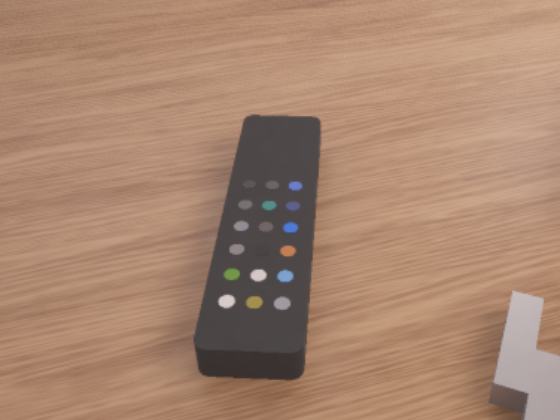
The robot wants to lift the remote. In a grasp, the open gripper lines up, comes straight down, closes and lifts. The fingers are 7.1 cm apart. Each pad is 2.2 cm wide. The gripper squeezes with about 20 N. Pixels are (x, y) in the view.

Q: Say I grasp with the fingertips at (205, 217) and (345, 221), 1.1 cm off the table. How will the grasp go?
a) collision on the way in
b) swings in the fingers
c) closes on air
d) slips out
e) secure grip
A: e
